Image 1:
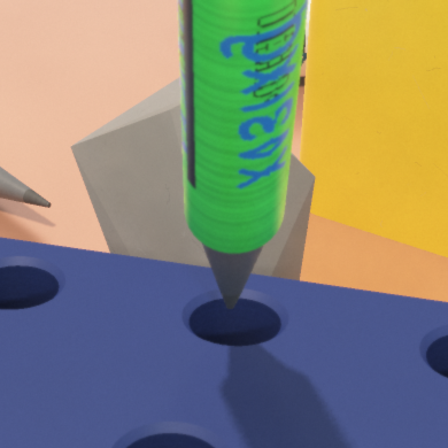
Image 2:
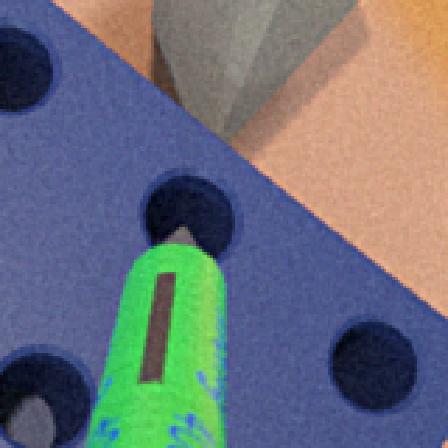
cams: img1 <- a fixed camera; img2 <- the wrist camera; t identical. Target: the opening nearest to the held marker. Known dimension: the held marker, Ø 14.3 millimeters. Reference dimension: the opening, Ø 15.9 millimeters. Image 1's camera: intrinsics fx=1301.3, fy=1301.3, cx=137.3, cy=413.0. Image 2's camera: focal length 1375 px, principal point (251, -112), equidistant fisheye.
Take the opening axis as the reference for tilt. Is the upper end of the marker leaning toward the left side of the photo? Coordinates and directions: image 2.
Yes
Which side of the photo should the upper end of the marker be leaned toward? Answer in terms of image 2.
The right.
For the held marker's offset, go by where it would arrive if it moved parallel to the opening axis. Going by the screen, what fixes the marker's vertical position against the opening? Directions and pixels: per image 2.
Bring it higher
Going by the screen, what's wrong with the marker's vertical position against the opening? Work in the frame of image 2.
It's low
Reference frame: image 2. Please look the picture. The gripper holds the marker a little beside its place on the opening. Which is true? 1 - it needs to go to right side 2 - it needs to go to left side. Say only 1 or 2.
1
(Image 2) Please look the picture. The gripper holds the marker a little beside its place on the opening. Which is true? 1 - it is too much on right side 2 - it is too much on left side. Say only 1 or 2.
2
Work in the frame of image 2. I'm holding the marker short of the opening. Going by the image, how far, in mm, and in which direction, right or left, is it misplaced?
2.7 mm, left
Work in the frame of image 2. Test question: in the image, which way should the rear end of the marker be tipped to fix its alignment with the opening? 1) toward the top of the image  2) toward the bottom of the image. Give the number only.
1
